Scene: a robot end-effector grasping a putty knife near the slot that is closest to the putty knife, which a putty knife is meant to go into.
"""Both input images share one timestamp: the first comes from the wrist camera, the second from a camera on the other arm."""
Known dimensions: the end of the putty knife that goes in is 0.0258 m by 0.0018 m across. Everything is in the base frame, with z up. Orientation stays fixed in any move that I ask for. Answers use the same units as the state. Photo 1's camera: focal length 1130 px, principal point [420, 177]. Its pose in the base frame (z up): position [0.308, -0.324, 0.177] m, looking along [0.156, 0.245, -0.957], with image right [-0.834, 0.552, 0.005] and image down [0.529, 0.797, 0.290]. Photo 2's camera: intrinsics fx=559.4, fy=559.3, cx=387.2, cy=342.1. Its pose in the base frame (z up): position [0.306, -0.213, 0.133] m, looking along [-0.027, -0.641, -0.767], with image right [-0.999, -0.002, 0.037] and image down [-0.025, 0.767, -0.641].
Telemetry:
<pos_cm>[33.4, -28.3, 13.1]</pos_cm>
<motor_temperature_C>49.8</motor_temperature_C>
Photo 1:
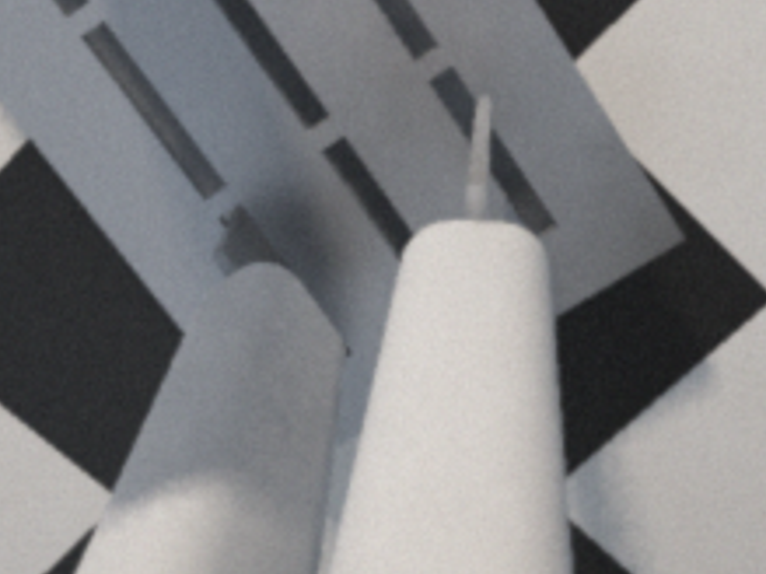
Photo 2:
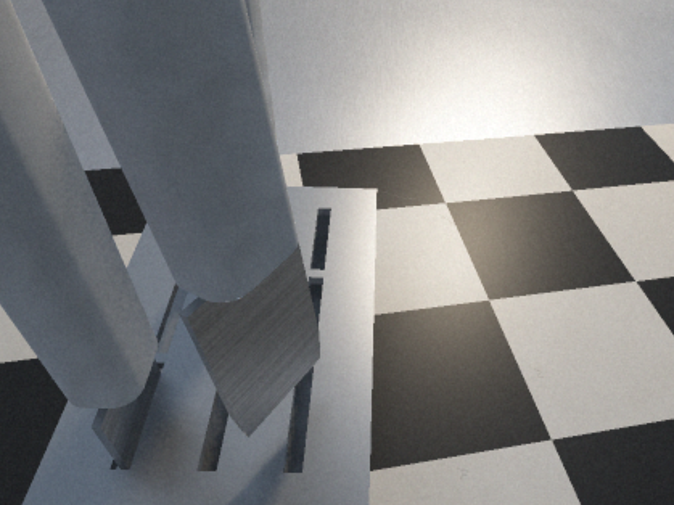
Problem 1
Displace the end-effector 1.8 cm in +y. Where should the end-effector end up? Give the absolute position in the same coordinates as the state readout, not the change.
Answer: [33.4, -26.5, 13.1]
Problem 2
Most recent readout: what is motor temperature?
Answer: 49.8 C
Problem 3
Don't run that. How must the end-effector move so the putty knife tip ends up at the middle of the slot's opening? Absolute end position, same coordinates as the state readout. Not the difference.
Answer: [33.2, -28.3, 12.3]
